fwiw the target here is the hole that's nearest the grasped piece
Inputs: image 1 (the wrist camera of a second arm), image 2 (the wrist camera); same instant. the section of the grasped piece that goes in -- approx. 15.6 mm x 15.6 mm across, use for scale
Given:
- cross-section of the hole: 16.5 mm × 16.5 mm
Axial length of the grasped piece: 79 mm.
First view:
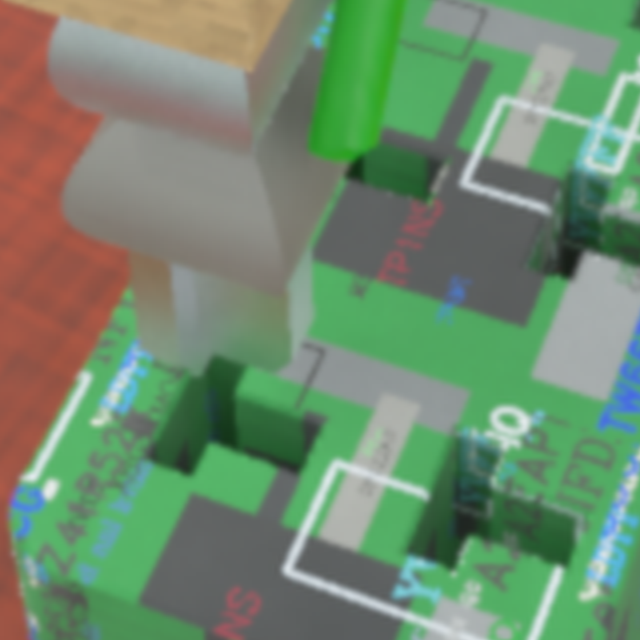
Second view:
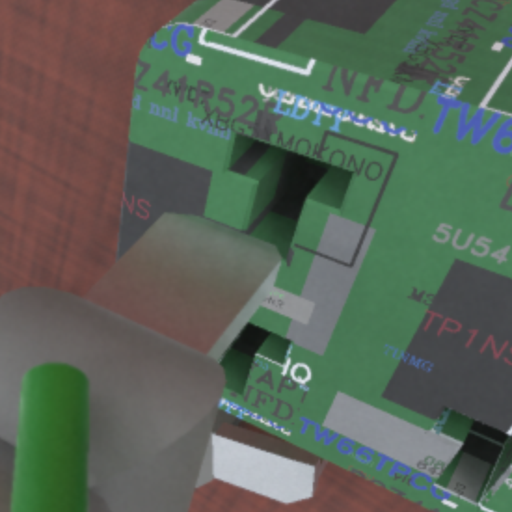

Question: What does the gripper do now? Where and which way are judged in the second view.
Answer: It's lined up and straight, so guide it straight in.
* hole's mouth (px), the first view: (243, 423)
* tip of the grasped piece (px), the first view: (237, 344)
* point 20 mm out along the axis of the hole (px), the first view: (235, 316)
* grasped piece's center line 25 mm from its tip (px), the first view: (226, 198)
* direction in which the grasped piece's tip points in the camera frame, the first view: [0.08, 0.73, 0.68]
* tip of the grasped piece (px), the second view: (227, 263)
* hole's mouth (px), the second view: (276, 206)
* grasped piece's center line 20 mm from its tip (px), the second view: (151, 354)
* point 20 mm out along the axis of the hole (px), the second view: (210, 285)
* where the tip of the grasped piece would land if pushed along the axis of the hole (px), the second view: (275, 206)
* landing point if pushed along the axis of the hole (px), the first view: (242, 423)
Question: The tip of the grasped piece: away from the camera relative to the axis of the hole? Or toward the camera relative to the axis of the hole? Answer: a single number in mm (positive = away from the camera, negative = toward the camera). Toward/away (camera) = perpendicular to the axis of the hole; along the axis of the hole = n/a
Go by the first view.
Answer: 0.0
